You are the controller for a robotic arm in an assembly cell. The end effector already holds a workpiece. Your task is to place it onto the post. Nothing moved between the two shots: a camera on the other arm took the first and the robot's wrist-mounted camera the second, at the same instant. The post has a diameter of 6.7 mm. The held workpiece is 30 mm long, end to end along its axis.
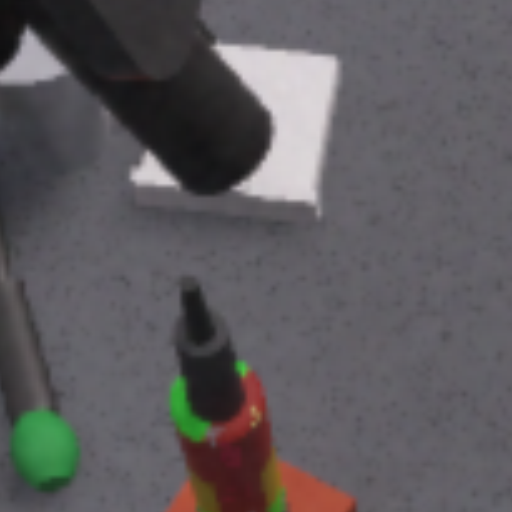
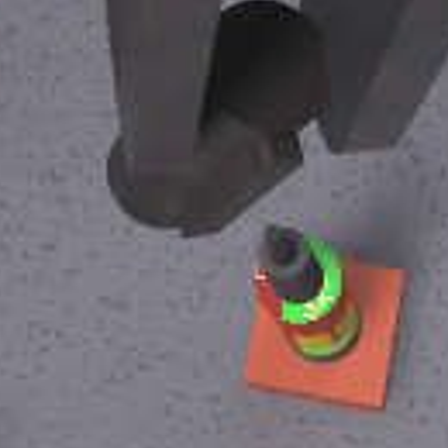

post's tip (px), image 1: (188, 283)
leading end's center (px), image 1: (225, 148)
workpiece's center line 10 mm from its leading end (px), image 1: (167, 86)
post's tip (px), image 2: (272, 232)
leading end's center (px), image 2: (161, 174)
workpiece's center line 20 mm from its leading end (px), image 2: (227, 107)
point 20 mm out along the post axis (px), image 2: (248, 189)
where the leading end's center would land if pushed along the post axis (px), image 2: (209, 238)
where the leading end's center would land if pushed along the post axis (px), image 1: (254, 297)
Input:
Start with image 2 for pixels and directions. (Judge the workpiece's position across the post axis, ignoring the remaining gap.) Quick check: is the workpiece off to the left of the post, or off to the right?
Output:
It's off to the left.
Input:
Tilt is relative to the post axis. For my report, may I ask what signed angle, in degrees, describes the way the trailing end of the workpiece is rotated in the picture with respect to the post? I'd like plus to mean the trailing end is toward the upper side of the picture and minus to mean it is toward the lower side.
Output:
+2°
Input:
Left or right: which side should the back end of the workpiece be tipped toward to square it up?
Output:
Left
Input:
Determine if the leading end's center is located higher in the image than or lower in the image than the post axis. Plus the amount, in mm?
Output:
0.4 mm lower
